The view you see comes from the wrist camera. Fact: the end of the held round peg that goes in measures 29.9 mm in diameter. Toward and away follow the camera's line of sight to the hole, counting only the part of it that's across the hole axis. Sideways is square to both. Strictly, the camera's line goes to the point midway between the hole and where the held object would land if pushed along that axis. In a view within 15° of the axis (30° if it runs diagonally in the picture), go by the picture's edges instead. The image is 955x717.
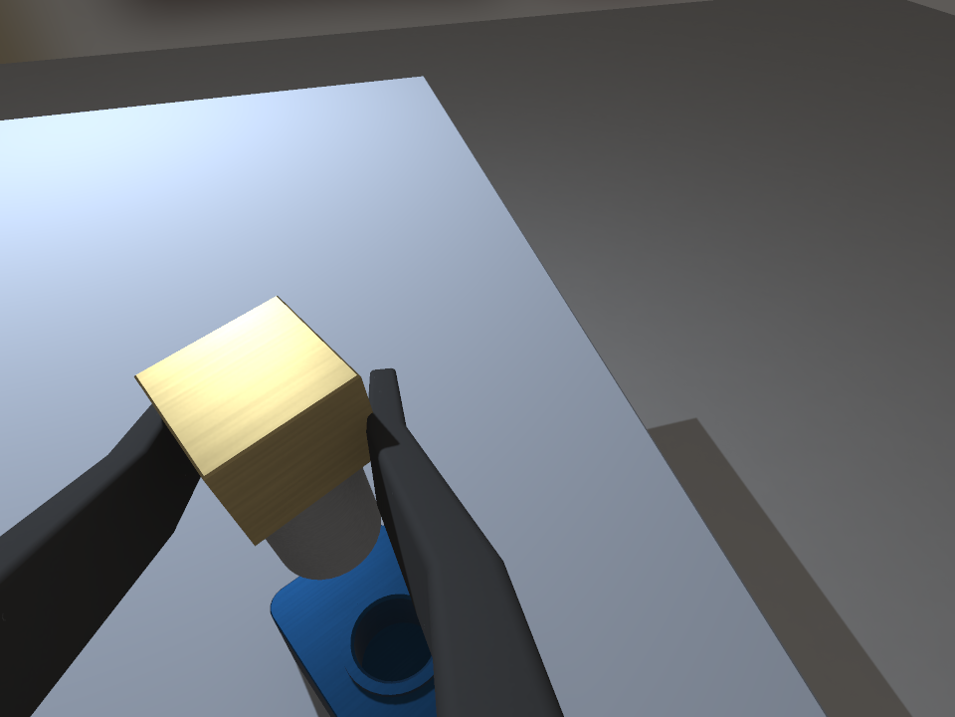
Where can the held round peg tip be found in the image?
(328, 528)

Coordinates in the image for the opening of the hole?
(395, 636)

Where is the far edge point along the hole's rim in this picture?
(384, 599)

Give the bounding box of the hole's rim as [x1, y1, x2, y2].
[353, 597, 436, 679]

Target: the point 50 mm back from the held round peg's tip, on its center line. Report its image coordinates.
(272, 425)

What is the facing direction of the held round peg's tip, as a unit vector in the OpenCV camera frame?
[0.07, 0.66, 0.75]

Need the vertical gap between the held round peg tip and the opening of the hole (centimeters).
7.8 cm

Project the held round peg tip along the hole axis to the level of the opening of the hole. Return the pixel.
(365, 643)

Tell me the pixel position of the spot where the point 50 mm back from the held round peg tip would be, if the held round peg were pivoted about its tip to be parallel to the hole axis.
(291, 408)

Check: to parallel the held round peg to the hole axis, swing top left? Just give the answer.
no

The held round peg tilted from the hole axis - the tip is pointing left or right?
right

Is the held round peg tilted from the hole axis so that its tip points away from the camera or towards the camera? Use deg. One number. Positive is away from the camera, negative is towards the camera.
4

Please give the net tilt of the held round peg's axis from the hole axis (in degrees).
7 deg
